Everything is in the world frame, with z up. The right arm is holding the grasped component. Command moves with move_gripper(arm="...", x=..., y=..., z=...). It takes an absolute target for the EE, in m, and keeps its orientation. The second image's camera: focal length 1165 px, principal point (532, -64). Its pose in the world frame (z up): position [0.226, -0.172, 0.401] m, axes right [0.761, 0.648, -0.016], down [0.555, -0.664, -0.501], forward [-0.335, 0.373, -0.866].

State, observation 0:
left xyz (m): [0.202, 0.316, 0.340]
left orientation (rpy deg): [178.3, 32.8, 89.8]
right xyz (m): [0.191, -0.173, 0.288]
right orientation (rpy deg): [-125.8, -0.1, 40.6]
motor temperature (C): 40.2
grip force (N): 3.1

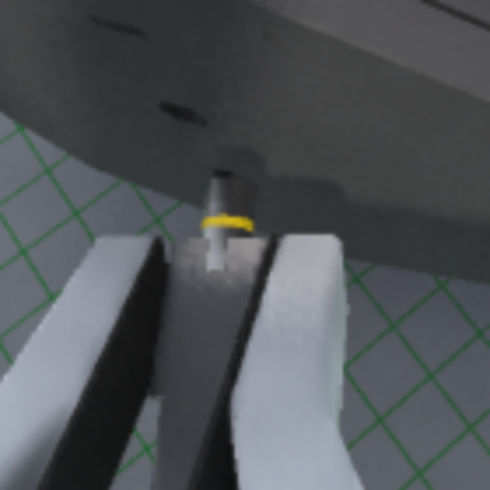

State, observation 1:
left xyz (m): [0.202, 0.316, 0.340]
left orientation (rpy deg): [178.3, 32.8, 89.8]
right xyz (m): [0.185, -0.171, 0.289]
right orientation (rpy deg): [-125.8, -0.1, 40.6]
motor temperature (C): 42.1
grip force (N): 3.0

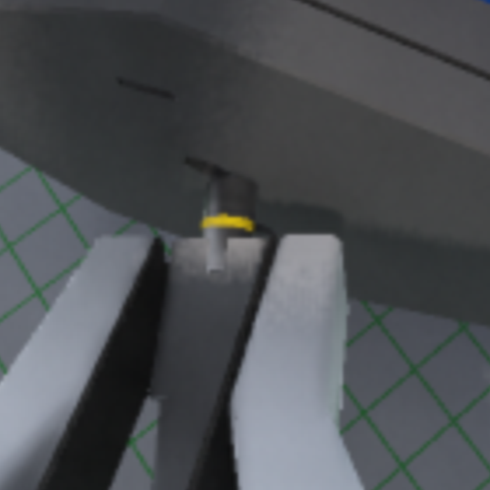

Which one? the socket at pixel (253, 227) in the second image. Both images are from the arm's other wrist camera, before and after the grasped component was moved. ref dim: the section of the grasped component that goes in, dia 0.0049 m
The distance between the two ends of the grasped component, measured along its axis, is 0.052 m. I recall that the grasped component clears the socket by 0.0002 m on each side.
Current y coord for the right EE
-0.171 m
